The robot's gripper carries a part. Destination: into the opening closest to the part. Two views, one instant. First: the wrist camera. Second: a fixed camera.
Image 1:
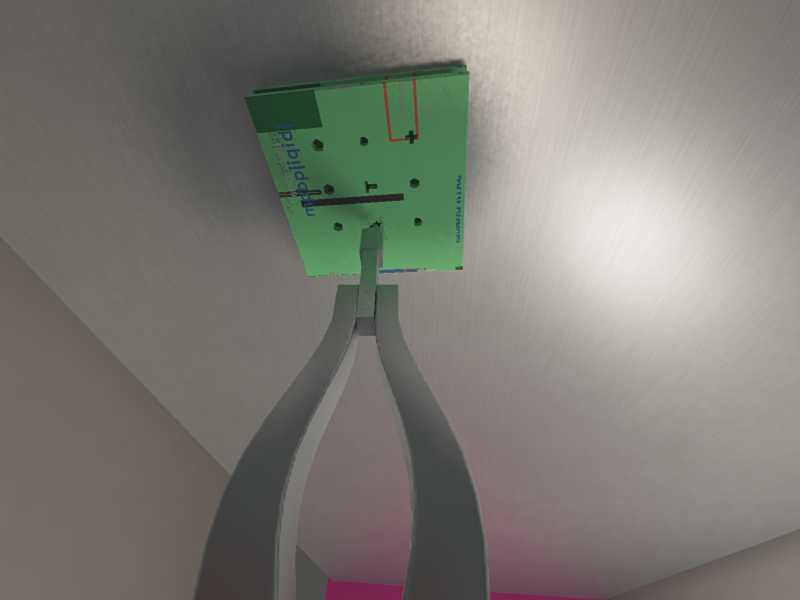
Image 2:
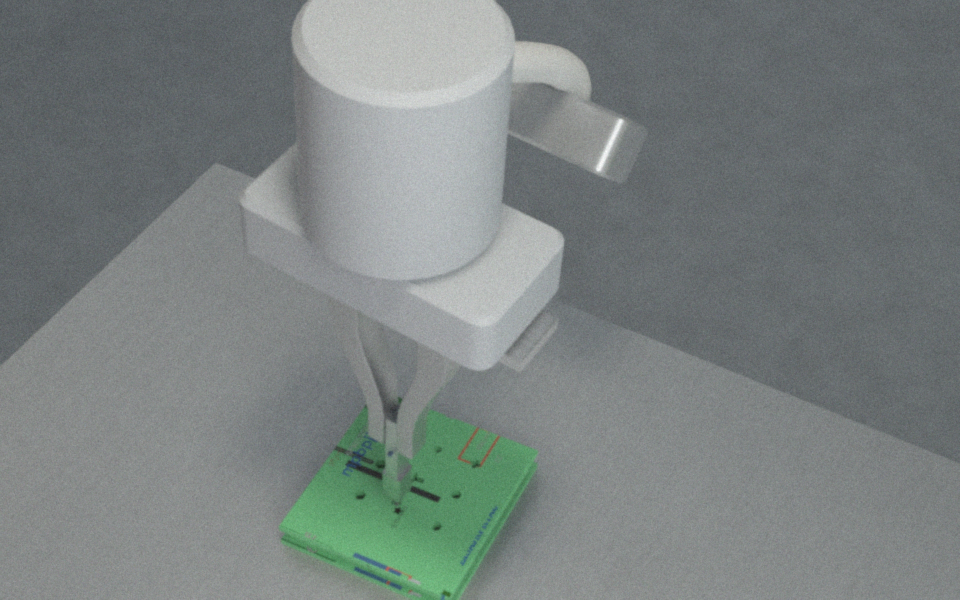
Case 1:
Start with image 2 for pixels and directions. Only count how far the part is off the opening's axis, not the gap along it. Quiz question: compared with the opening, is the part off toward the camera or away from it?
Away from it
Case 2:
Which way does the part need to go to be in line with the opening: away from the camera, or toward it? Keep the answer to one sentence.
It needs to go toward the camera.
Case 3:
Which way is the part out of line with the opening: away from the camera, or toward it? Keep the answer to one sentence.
It is out of line away from the camera.
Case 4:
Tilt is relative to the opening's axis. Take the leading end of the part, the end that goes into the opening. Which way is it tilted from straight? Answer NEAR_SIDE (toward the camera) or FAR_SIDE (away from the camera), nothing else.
FAR_SIDE
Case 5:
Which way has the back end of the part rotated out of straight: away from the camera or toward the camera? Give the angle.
Toward the camera, 2°
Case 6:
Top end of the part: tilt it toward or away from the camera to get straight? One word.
away
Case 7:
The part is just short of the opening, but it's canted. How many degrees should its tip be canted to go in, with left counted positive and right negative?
-3°
